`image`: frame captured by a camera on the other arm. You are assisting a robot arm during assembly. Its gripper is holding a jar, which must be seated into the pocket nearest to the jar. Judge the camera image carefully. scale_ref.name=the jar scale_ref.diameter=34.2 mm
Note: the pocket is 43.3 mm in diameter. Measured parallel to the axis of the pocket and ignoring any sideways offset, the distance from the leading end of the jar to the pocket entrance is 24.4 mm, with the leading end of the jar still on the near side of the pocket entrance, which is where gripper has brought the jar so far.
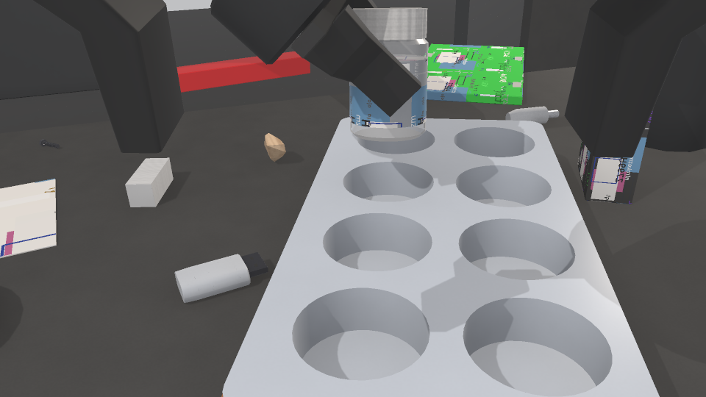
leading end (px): [387, 133]
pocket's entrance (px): [388, 180]
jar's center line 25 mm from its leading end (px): [388, 78]
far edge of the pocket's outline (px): [388, 161]
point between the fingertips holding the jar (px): [405, 85]
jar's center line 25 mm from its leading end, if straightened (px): [387, 80]
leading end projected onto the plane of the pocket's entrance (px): [387, 182]
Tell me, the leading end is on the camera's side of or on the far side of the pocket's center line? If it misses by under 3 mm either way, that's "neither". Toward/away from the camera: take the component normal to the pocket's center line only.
neither
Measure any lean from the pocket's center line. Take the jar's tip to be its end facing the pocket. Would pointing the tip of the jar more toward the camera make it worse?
Yes
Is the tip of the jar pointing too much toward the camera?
Yes
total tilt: 9°
